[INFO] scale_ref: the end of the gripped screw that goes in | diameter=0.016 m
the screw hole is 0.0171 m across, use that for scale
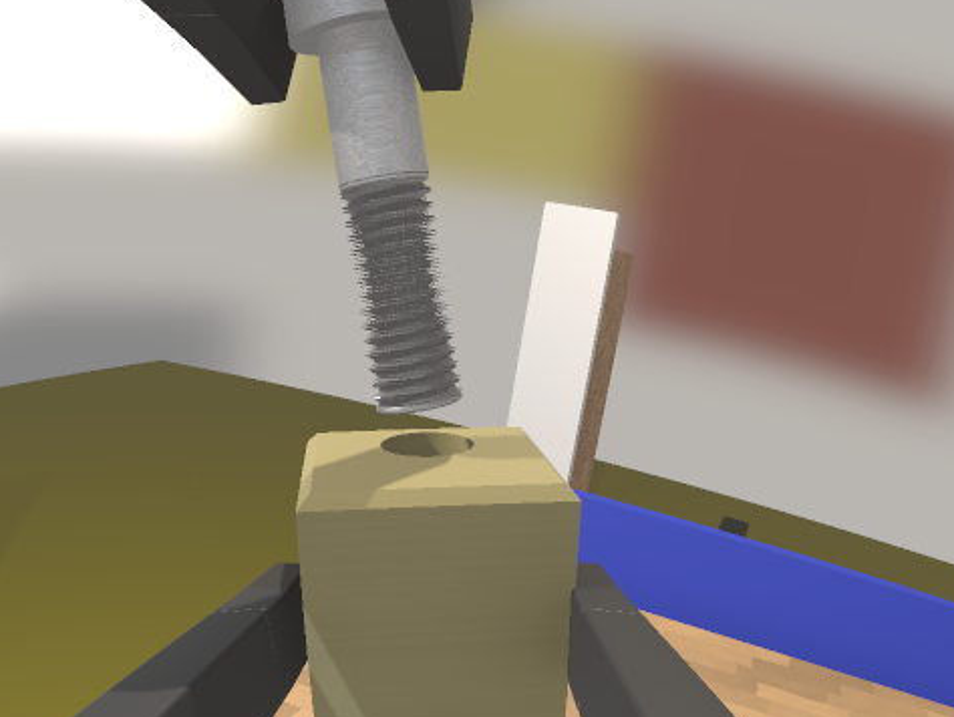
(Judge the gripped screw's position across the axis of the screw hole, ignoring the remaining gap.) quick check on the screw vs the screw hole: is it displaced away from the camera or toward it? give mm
toward the camera, 3.6 mm
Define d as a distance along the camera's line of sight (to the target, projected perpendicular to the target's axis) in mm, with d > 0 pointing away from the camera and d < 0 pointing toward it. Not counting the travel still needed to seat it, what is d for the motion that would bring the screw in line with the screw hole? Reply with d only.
3.6
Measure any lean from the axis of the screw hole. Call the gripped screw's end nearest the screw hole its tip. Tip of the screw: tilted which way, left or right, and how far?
9° to the right
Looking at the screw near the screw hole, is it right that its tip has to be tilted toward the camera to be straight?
No
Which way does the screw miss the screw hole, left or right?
left
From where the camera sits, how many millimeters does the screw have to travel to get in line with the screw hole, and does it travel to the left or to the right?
1.3 mm, to the right
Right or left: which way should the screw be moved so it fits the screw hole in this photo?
right
